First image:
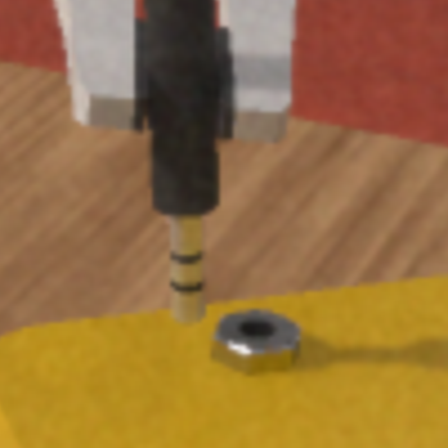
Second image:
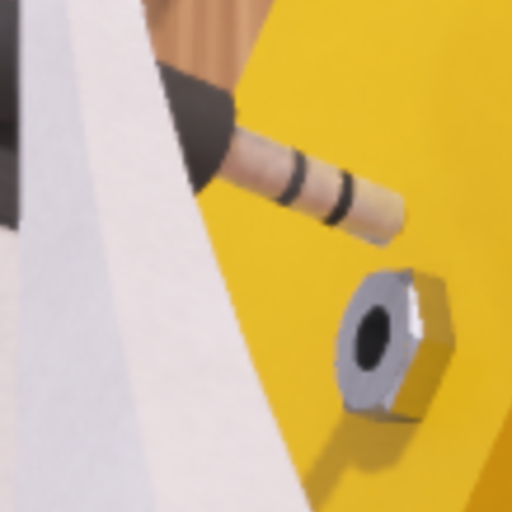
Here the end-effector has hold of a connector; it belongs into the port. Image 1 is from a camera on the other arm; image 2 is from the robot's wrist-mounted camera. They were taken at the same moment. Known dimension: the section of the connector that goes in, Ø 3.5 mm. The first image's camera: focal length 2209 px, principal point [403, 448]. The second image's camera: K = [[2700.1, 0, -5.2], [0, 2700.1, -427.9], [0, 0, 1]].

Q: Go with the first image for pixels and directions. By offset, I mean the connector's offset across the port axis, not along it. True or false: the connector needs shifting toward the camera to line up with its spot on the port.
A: False

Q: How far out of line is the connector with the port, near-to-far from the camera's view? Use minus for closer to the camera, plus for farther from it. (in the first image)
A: -2.3 mm

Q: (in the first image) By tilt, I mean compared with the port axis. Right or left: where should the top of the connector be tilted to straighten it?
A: right

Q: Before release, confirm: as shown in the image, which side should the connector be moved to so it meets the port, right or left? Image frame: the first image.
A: Right

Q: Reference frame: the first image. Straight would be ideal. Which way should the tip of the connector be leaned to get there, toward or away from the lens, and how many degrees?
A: Toward the lens, 3°

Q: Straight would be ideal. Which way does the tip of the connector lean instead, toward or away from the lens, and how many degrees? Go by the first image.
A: Away from the lens, 3°

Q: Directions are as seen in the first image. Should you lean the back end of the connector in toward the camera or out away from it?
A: away
